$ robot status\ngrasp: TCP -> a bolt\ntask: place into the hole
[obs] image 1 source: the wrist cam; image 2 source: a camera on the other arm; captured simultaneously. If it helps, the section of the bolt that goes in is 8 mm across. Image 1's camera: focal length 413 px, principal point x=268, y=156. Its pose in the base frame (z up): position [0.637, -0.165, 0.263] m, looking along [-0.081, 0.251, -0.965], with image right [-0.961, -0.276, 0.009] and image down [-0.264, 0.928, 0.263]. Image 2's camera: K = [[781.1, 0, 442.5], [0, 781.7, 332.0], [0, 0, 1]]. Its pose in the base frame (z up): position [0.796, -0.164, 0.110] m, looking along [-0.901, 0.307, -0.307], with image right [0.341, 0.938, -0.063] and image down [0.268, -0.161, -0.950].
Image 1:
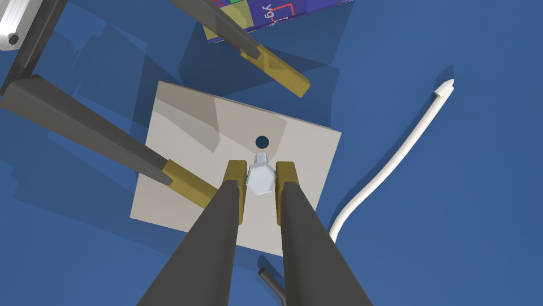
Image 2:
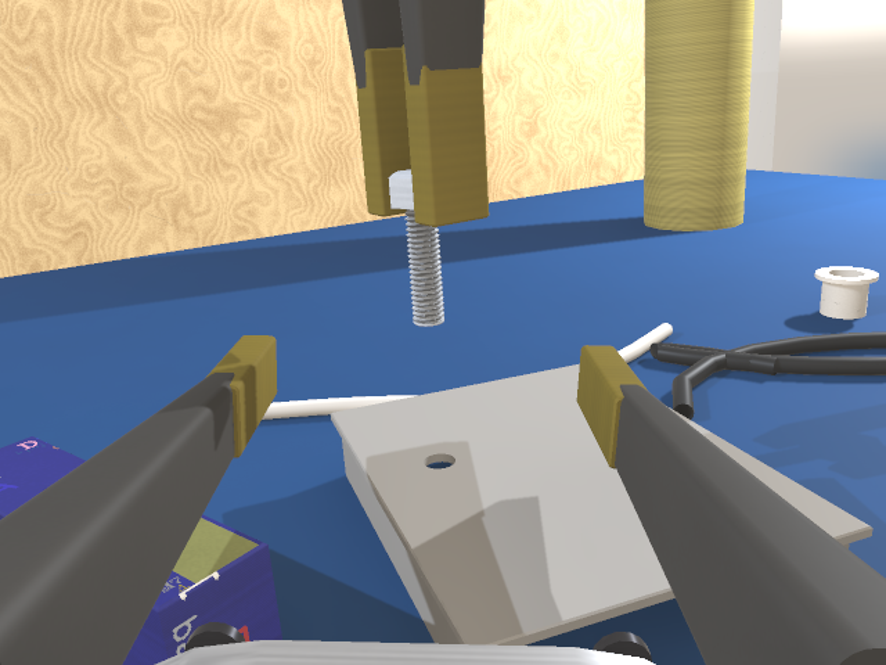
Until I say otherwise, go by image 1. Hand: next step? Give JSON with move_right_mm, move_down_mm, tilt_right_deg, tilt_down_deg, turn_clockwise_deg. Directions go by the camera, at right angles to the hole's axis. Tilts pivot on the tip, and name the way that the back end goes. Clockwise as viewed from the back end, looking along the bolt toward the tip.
{"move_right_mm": 0.0, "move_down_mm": 0.1, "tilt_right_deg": 0, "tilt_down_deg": 0, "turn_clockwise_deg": 0}
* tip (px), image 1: x=261, y=158
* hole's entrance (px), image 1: x=262, y=142
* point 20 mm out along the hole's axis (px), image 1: x=262, y=150
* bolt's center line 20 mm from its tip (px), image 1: x=261, y=170
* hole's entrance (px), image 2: x=439, y=461
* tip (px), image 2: x=429, y=321
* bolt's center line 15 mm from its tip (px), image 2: x=424, y=261
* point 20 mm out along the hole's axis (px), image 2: x=434, y=389
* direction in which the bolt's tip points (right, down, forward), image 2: [0.06, 0.95, 0.31]
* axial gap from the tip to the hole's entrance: 37.8 mm
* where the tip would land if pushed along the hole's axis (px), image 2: x=439, y=461
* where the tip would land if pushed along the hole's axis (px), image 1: x=262, y=142
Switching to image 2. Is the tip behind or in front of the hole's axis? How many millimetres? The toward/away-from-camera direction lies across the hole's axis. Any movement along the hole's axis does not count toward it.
0.0 mm
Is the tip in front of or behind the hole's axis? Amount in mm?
0.0 mm
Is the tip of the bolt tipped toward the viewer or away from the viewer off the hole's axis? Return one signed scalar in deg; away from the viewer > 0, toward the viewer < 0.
0
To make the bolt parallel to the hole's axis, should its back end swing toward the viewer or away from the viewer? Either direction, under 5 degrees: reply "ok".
ok
